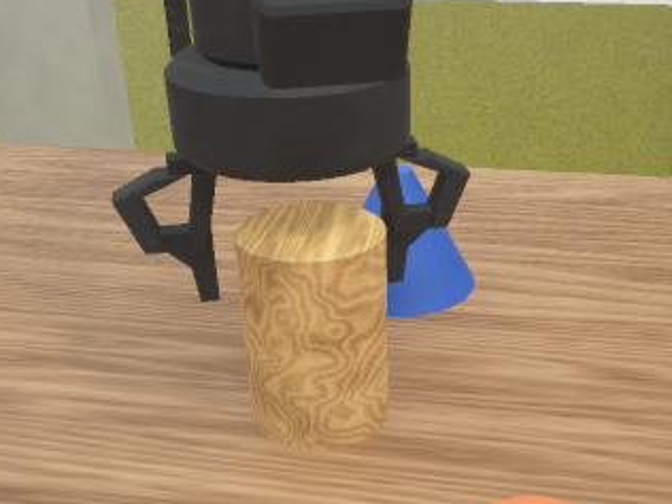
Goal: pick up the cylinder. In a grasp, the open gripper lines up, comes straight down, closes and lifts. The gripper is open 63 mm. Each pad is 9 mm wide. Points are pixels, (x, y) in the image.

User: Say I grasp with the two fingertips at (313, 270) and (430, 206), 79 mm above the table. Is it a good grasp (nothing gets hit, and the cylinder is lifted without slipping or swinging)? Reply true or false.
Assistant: false
